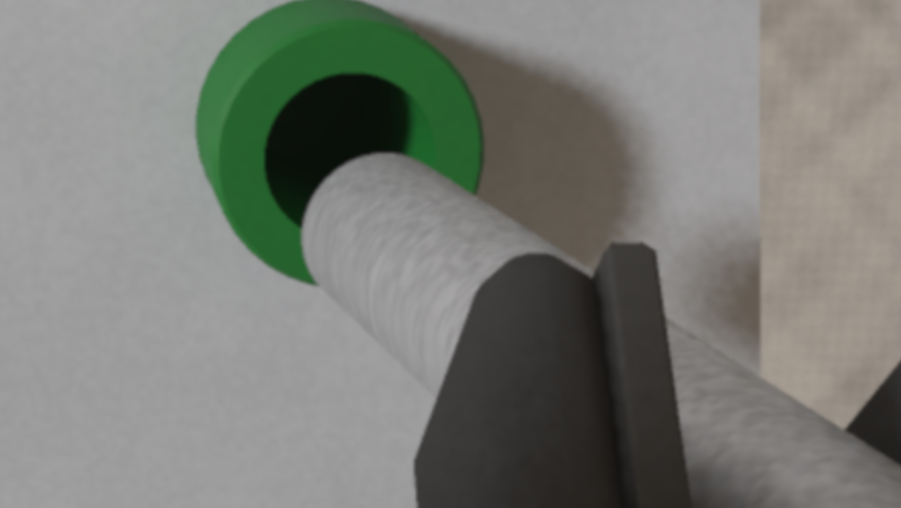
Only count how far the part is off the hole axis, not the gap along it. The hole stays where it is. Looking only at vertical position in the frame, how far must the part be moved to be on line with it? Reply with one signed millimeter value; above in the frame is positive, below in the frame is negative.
+2.2 mm

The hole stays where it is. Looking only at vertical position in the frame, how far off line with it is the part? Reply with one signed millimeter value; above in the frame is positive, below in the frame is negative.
-2.2 mm

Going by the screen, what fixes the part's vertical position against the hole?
Bring it higher

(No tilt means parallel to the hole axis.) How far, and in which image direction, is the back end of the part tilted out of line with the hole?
7° to the right
